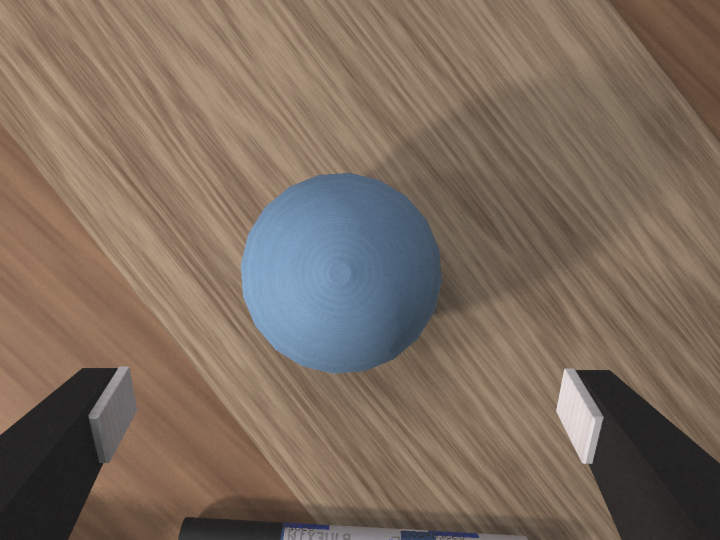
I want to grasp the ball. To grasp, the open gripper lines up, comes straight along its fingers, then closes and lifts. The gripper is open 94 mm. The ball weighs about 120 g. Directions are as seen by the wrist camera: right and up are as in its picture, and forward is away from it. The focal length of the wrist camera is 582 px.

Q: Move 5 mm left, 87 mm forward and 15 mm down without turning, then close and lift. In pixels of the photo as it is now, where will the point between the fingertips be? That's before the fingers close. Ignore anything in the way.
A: (338, 381)

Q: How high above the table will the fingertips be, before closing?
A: 30 mm

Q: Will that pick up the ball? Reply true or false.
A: false

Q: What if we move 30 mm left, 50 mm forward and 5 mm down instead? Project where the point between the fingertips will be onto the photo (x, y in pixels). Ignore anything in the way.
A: (253, 371)

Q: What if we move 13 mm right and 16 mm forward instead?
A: (402, 375)

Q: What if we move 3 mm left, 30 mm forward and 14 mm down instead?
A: (337, 417)

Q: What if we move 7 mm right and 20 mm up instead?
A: (379, 297)

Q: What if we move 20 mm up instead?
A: (348, 296)

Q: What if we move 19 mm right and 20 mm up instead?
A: (434, 299)

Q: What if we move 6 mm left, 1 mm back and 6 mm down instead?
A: (319, 415)
